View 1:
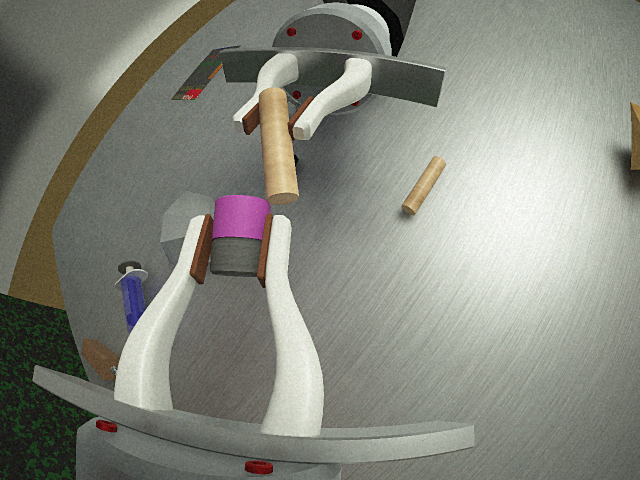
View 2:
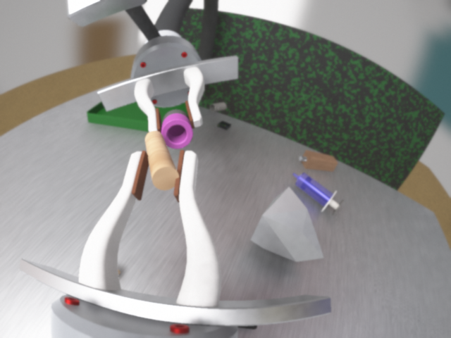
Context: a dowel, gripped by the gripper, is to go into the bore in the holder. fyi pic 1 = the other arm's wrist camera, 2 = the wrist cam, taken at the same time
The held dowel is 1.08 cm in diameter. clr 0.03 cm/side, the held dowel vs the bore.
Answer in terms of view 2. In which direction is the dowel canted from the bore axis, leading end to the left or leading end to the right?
Left

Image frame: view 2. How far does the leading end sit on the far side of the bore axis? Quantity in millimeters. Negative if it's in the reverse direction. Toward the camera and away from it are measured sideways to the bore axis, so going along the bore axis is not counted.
+2.9

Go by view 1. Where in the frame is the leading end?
[282, 198]

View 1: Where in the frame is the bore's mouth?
[243, 203]

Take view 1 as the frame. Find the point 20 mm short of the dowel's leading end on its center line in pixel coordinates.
[276, 146]

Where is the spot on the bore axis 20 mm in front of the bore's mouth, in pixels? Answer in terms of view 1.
[248, 150]

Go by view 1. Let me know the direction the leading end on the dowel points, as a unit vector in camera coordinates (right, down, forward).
[0.14, 0.97, -0.19]

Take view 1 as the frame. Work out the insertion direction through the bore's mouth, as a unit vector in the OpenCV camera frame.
[-0.02, 0.99, -0.17]

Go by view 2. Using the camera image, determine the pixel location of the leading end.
[154, 139]

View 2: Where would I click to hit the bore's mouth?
[177, 134]

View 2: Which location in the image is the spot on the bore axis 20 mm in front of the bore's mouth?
[178, 149]

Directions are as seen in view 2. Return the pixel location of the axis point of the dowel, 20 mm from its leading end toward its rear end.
[158, 153]

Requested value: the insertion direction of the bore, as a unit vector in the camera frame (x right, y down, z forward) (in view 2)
[-0.25, -0.51, 0.82]

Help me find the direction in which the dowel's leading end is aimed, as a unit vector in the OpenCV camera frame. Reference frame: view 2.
[-0.41, -0.48, 0.77]

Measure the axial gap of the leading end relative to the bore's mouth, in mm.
1.0 mm

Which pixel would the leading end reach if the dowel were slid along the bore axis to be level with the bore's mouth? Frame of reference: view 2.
[154, 138]

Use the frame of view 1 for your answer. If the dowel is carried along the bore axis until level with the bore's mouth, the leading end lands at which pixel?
[282, 202]

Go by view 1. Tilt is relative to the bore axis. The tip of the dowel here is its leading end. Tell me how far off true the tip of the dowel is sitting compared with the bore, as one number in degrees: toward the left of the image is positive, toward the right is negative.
-9°

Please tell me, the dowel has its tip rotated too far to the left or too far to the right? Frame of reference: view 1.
Too far to the right.
